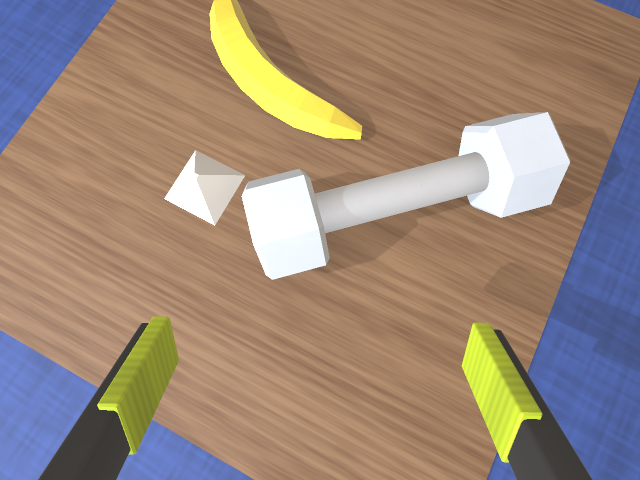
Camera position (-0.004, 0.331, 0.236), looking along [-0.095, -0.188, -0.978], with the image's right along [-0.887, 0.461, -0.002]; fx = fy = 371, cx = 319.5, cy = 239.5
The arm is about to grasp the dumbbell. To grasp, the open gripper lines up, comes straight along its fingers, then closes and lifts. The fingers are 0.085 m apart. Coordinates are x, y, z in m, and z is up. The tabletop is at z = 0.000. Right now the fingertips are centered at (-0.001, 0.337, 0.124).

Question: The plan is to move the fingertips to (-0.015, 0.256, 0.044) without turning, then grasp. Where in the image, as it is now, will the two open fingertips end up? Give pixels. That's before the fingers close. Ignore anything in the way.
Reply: (196, 183) and (351, 186)

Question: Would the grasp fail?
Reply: Yes.

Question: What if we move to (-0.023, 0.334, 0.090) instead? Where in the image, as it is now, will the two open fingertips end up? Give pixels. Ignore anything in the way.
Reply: (257, 300) and (477, 304)

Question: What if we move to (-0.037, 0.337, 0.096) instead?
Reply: (292, 289) and (519, 293)

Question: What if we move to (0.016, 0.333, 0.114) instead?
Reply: (133, 351) and (402, 356)

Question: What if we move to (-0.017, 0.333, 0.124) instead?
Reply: (219, 302) and (505, 308)

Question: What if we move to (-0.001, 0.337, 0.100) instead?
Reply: (200, 335) and (440, 340)

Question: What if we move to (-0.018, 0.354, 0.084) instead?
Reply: (269, 352) and (487, 357)

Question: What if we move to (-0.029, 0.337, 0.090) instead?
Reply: (274, 300) and (493, 304)
